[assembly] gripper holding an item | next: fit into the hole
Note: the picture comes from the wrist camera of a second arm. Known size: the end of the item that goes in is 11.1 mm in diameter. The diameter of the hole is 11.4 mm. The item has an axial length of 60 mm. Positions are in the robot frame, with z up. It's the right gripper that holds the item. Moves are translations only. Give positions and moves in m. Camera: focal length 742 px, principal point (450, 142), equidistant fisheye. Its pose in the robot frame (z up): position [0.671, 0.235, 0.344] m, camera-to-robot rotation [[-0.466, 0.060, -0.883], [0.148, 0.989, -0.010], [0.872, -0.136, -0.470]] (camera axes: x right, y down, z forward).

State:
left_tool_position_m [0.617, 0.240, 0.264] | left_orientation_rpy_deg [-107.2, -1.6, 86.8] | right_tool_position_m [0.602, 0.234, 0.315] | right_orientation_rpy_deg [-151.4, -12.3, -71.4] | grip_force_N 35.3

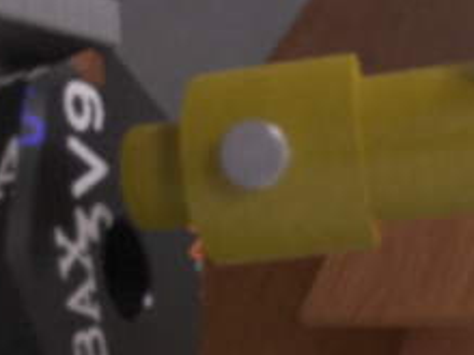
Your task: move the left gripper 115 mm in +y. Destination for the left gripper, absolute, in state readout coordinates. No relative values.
[0.617, 0.355, 0.264]
